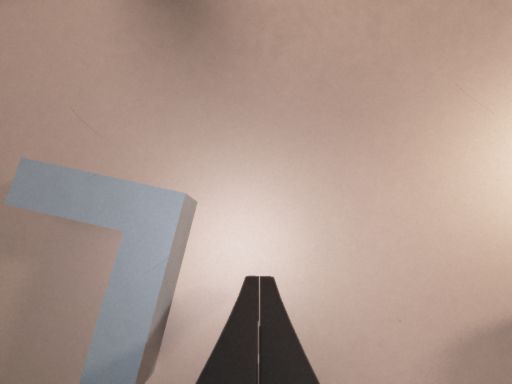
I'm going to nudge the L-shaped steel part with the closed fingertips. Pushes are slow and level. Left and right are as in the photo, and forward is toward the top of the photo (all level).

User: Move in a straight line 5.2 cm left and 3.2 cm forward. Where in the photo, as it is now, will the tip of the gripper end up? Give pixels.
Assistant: (137, 202)

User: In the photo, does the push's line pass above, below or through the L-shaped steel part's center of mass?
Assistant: Above it

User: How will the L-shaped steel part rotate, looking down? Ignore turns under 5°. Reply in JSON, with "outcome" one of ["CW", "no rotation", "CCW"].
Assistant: {"outcome": "CCW"}

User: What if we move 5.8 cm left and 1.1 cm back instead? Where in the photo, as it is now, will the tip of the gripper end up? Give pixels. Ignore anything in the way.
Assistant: (115, 308)

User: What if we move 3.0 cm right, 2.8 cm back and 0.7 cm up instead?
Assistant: (340, 361)
